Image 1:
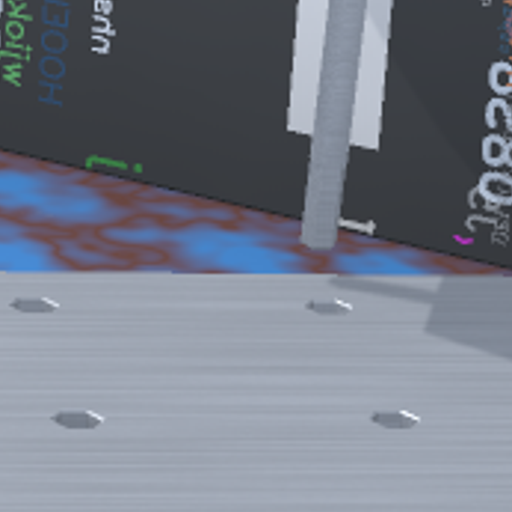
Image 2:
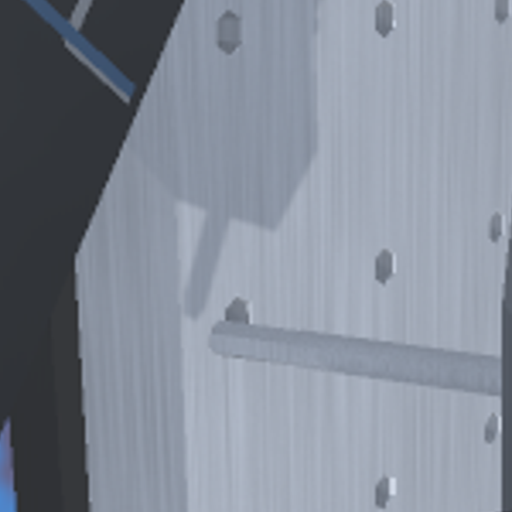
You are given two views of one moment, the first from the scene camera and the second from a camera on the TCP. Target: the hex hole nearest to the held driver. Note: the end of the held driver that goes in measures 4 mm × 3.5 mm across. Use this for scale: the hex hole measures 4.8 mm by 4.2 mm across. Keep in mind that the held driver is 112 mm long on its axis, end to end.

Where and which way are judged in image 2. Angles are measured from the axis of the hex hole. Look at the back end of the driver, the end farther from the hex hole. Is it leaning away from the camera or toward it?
Away
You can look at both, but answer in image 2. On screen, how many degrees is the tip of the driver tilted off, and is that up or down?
2°, down
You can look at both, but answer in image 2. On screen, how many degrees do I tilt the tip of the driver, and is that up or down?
2°, up
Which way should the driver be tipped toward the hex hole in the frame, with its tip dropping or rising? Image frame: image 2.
rising
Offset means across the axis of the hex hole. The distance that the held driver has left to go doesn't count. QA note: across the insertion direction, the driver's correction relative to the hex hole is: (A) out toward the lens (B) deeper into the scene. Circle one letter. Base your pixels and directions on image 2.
B
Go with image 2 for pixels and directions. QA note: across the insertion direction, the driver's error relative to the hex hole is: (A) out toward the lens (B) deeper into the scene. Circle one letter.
A
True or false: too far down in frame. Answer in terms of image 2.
True
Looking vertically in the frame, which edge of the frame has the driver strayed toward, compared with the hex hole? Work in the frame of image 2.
The bottom edge
